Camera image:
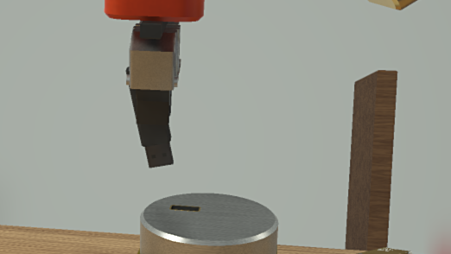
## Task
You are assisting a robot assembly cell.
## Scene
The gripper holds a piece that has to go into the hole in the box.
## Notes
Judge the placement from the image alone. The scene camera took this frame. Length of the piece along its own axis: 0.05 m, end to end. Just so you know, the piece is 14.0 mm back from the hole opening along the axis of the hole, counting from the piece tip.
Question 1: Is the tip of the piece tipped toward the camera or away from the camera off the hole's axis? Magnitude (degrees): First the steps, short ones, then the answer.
Tip at [161, 164]
20 mm back along its center line: [153, 126]
If it were straight, that would be at [161, 124]
The difference has a component of 0.9 px toward the camera
At about 0.51 px/mm, that's 0.9 / 0.51 = 1.8 mm
Its rear end leans asin(1.8 / 20) = 5° that way, so its tip points away from the camera
=> Away, 5 degrees

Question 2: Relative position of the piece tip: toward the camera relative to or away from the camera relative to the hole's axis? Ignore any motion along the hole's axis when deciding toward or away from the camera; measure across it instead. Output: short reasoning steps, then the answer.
Tip at [161, 164], hole at [185, 208]
Gap along the axis ≈ 14.0 mm
Pushed straight in, it lands at [161, 192]
Its miss has a component of 15.6 px away from the camera
Scale that way ≈ 0.72 px/mm
Offset = 15.6 / 0.72 = 21.7 mm
=> Away

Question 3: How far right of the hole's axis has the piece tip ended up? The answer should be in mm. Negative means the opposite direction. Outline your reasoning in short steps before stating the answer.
Tip at [161, 164], hole at [185, 208]
Gap along the axis ≈ 14.0 mm
Pushed straight in, it lands at [161, 192]
Its miss has a component of 24.4 px left
Scale that way ≈ 2.11 px/mm
Offset = 24.4 / 2.11 = 11.6 mm
=> -11.6

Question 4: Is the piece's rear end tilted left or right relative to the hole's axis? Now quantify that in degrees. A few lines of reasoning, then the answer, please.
Tip at [161, 164]
20 mm back along its center line: [153, 126]
If it were straight, that would be at [161, 124]
The difference has a component of 8.4 px left
At about 2.1 px/mm, that's 8.4 / 2.1 = 4.0 mm
Its rear end leans asin(4.0 / 20) = 12° that way, so its tip points right
=> Left, 12 degrees

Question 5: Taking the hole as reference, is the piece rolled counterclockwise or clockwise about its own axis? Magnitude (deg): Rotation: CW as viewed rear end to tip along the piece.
Counterclockwise, 6 degrees

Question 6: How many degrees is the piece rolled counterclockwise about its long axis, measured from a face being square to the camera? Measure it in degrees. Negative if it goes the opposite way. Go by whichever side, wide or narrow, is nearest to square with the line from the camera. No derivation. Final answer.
-7
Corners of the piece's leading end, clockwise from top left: [149, 164], [173, 161], [173, 164], [149, 168]
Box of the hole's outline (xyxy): [170, 205, 199, 211]
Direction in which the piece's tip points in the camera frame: [0.19, 0.92, 0.34]
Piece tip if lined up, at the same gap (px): [185, 179]
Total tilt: 13 degrees
